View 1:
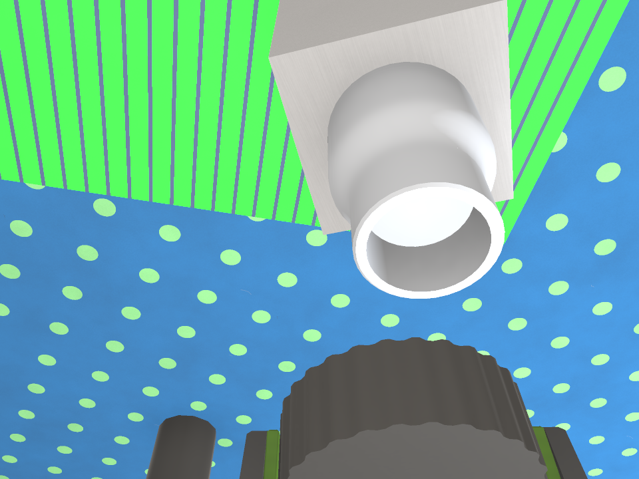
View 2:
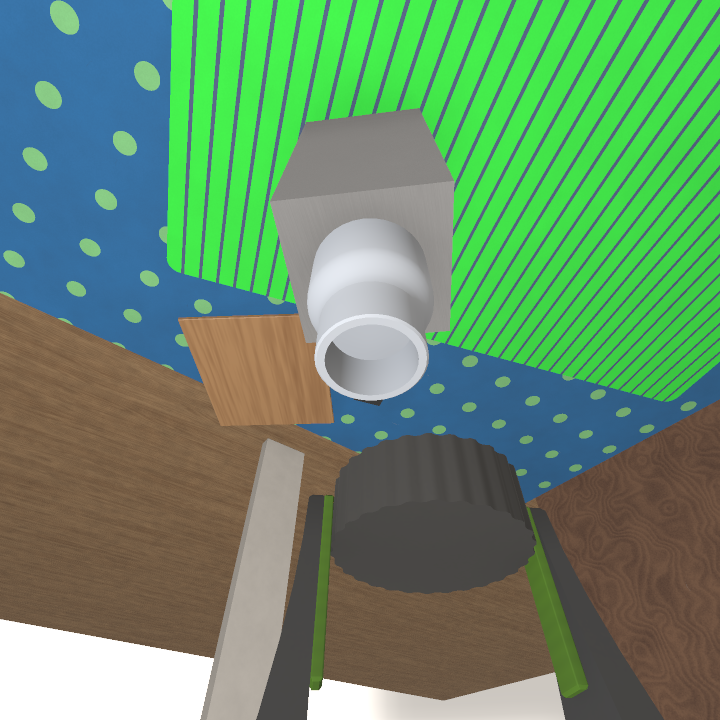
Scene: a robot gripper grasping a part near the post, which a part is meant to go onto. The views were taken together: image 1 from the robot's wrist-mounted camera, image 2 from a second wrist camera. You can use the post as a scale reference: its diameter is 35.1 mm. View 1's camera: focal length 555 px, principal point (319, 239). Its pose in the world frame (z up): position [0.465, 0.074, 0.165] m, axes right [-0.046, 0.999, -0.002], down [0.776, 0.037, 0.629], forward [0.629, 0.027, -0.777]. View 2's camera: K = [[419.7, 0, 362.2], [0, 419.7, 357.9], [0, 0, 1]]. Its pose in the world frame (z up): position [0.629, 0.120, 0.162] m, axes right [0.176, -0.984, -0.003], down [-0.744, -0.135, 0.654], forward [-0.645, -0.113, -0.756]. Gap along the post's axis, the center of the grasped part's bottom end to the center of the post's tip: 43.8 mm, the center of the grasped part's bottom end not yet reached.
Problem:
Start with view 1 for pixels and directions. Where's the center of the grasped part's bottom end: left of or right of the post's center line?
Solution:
Left
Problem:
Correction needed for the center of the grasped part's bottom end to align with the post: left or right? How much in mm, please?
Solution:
Right, 11.4 mm
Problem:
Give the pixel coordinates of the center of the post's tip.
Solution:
(428, 247)
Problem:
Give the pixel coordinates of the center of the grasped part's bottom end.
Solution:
(399, 416)
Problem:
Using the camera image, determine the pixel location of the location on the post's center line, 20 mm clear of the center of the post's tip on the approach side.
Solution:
(442, 310)
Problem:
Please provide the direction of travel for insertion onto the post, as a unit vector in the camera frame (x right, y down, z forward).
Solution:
[0.00, -0.63, 0.78]
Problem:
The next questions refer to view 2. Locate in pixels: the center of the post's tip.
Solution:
(371, 362)
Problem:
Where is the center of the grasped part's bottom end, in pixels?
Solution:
(424, 490)
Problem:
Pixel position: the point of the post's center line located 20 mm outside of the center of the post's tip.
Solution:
(372, 411)
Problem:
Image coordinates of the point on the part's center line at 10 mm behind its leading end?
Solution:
(429, 533)
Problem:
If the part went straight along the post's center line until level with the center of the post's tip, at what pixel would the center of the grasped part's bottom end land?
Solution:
(409, 362)
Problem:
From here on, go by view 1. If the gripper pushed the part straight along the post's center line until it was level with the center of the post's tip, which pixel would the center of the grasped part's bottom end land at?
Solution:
(378, 251)
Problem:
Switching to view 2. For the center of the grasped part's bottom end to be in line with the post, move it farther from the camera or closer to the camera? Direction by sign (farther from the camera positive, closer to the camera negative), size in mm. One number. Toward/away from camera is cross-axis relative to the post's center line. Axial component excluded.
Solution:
-1.2
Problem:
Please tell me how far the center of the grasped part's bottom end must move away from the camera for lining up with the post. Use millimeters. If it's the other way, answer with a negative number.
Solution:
-1.2
